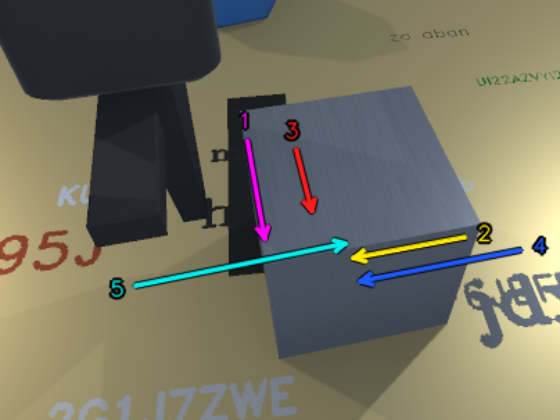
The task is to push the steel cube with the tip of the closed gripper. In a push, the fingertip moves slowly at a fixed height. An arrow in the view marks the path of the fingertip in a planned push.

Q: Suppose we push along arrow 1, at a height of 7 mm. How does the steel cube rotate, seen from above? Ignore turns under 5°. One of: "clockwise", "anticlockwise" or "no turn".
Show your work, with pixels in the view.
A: The push goes from (247, 140) to (264, 238).
In the view, it goes mostly down.
The center of mass is at (345, 220). Projected to the push's height, it's at (344, 256).
The push's line passes left of the center of mass.
Pushing down, left of the center of mass, turns it counterclockwise.
Answer: anticlockwise
